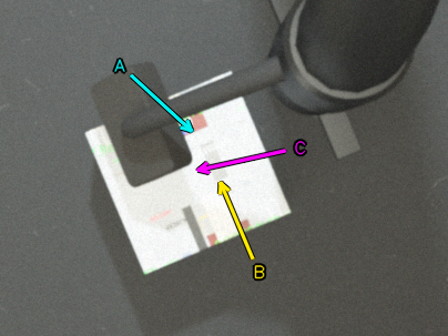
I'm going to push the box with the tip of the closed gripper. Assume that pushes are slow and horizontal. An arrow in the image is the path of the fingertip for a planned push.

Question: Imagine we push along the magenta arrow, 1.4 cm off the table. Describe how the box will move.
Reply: It slides along with almost no turn.
